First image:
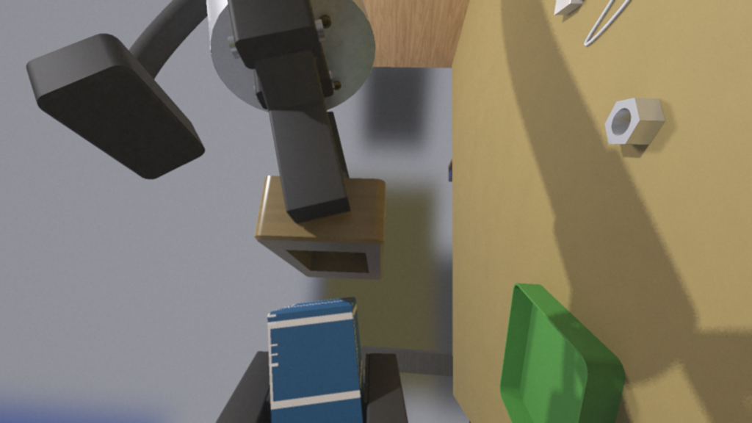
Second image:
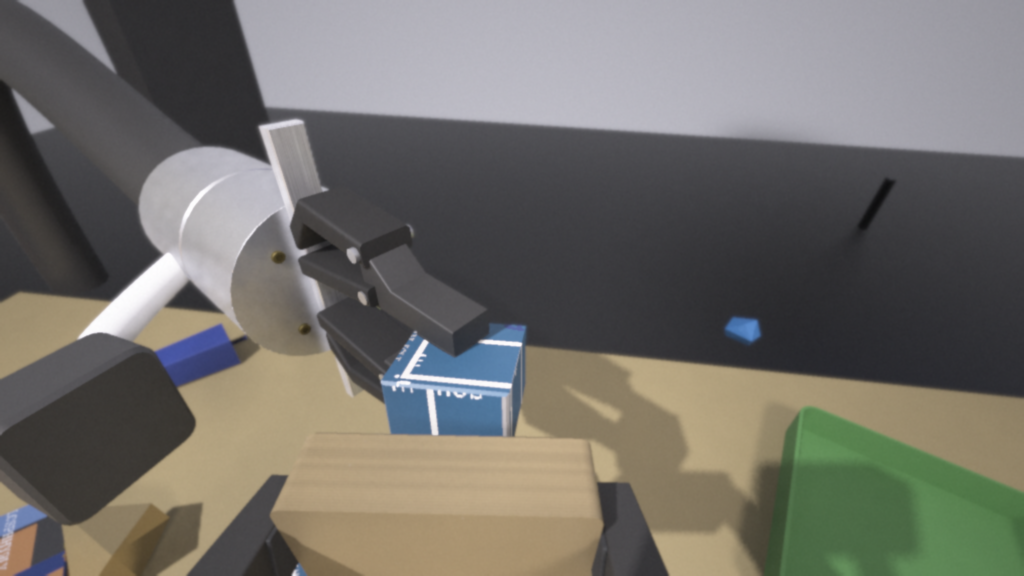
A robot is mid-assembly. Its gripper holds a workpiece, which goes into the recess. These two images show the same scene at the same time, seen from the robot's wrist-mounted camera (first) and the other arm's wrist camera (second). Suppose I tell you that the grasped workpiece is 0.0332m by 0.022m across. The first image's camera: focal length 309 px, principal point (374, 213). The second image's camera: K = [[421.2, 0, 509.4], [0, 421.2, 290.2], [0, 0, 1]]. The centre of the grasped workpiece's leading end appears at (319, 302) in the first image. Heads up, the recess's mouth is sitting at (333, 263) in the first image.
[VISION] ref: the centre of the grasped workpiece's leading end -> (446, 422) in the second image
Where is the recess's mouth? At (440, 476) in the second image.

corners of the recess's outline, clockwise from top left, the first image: (284, 249), (365, 252), (369, 273), (310, 270)
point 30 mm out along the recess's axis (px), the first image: (324, 363)
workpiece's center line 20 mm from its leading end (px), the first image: (324, 371)
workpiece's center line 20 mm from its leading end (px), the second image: (465, 374)
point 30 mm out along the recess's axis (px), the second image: (456, 381)
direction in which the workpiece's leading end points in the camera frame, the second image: [-0.16, 0.44, -0.88]
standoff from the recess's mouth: 0.0128 m
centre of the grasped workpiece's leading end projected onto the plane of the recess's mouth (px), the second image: (438, 467)
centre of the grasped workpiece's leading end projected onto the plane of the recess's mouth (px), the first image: (322, 262)

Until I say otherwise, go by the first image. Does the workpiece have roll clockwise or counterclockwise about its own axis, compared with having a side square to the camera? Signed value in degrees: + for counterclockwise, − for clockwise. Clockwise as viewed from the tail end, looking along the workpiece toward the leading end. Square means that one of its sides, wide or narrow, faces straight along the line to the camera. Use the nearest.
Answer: 9

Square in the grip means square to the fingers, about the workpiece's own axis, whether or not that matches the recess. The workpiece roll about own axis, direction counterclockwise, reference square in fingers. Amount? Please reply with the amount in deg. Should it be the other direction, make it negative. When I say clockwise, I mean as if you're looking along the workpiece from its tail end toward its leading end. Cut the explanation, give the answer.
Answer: -1

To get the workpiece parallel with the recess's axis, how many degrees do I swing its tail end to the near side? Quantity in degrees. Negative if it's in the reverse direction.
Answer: 7

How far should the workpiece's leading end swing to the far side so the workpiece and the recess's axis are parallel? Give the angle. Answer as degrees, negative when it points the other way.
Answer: 7

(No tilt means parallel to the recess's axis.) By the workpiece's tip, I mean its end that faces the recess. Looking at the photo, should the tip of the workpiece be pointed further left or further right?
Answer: It should be pointed further right.

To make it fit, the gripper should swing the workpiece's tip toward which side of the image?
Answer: Right

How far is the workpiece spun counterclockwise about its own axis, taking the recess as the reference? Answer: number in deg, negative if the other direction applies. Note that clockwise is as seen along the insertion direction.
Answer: -2

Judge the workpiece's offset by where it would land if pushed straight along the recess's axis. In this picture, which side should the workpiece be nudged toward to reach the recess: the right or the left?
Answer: It should be nudged toward the right.
